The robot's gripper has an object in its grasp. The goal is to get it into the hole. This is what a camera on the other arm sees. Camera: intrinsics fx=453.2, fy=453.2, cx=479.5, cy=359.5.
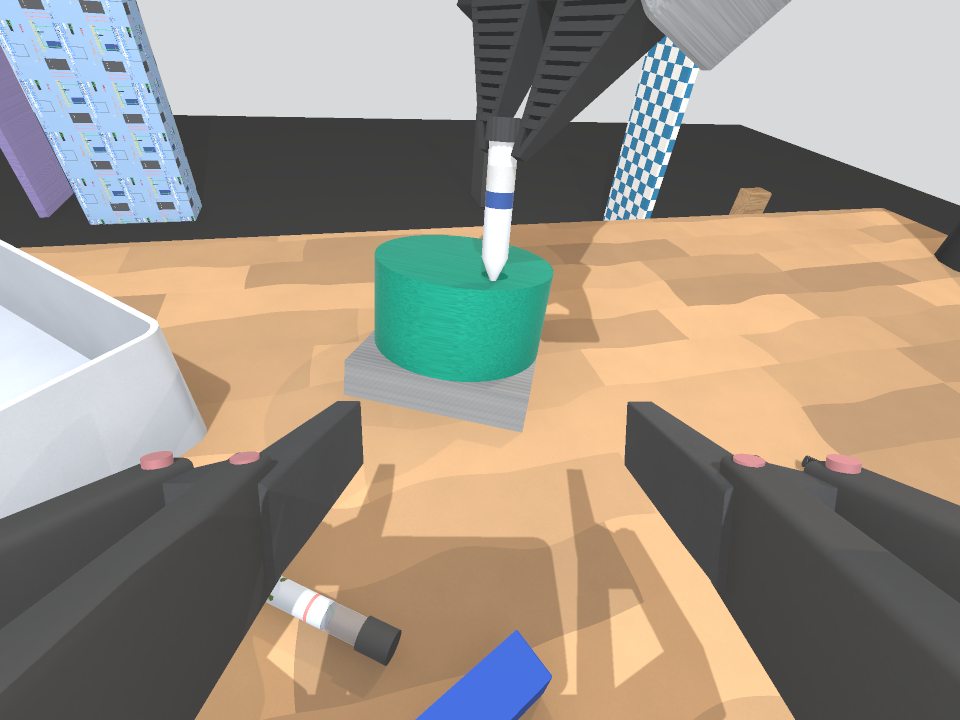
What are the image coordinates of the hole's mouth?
(494, 275)

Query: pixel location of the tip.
(492, 280)

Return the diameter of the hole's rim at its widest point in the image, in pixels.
27 px

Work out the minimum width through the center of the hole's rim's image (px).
8 px

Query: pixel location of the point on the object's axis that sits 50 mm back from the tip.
(502, 157)

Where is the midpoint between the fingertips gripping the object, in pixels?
(501, 154)

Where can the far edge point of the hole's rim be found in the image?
(495, 271)

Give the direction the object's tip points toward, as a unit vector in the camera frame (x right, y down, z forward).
[-0.06, 0.88, 0.48]

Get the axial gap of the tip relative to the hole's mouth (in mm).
2 mm

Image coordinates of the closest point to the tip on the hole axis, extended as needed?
(495, 271)

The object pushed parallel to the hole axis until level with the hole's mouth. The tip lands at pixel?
(492, 283)

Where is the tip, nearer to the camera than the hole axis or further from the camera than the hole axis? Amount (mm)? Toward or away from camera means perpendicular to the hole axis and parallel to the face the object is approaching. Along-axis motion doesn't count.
nearer, 12 mm

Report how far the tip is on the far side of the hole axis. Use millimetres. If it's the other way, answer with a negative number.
-12

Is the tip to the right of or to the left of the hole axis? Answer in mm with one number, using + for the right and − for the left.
-1
